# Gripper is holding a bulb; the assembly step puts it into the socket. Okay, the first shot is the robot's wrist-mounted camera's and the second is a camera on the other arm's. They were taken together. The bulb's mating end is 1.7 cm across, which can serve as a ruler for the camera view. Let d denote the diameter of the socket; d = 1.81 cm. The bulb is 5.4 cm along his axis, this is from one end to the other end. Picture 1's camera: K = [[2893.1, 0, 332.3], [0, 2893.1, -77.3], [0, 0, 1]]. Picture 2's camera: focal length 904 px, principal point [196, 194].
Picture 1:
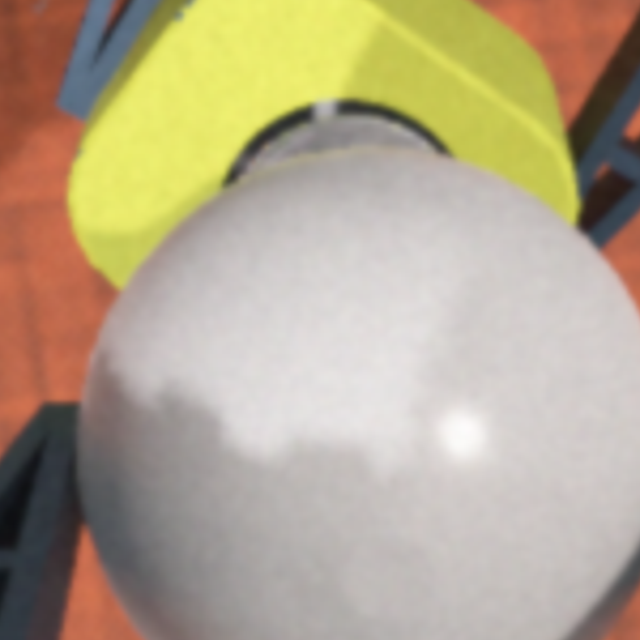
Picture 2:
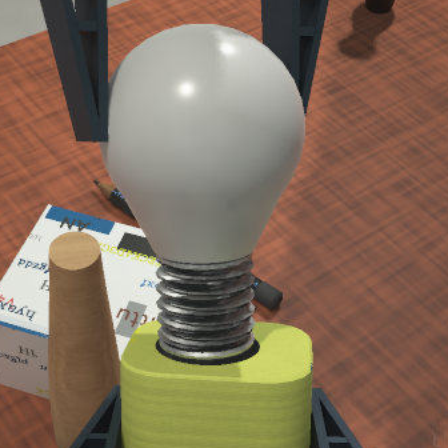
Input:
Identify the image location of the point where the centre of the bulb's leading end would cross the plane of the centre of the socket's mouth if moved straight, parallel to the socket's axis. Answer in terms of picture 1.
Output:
[348, 222]

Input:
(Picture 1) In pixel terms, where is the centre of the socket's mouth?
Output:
[344, 222]

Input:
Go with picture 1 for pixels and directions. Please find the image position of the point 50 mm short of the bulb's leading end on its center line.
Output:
[385, 542]

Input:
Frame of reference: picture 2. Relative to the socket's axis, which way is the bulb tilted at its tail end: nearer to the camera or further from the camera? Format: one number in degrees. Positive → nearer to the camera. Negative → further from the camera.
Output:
1

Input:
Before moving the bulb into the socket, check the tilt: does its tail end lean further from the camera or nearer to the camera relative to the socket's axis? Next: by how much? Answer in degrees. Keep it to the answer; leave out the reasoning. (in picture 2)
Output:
nearer, 1°

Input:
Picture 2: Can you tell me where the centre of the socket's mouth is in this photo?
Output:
[207, 345]

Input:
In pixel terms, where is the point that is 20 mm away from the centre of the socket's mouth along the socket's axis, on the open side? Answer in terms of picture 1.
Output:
[343, 328]

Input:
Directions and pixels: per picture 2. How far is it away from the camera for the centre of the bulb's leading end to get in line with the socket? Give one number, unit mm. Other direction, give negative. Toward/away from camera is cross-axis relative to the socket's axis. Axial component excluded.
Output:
0.1

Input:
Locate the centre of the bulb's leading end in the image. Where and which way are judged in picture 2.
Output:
[206, 342]

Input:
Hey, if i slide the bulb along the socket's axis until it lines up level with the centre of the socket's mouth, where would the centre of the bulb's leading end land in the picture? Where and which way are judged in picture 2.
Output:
[206, 345]

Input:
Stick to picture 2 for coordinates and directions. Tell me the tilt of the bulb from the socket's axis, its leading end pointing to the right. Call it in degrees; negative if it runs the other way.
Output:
2

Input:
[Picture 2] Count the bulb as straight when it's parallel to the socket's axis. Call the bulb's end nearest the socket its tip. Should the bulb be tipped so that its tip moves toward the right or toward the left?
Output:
Its tip should move toward the left.

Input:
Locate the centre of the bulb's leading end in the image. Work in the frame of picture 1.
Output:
[348, 224]

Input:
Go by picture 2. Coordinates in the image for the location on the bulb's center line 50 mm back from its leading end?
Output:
[199, 50]

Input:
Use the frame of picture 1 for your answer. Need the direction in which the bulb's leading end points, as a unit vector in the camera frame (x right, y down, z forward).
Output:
[-0.03, -0.24, 0.97]

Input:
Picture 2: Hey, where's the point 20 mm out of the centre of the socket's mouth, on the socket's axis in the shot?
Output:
[209, 232]

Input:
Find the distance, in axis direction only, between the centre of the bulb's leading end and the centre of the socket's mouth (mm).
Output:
0.5 mm
